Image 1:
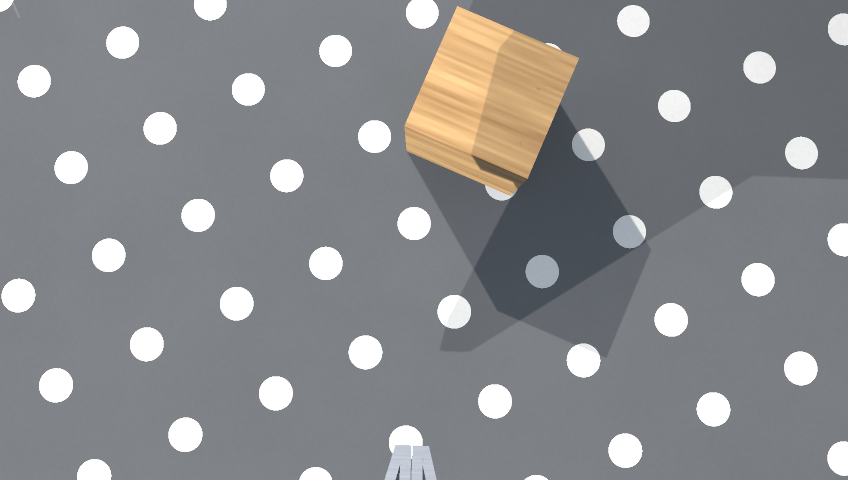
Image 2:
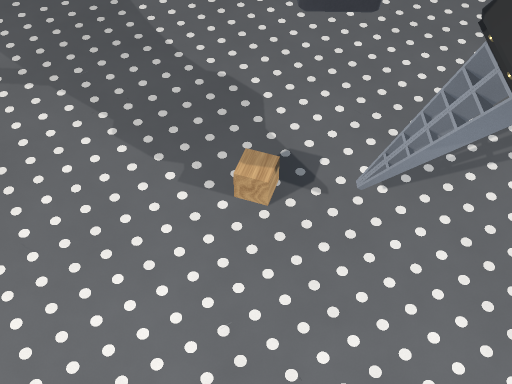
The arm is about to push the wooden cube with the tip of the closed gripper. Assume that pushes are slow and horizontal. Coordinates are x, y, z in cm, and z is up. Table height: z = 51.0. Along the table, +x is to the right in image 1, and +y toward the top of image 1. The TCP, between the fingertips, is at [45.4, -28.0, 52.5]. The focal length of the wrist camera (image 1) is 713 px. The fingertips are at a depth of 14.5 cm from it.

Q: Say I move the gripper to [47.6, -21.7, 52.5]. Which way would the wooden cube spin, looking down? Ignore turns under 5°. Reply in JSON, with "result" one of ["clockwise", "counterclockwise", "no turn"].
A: {"result": "counterclockwise"}
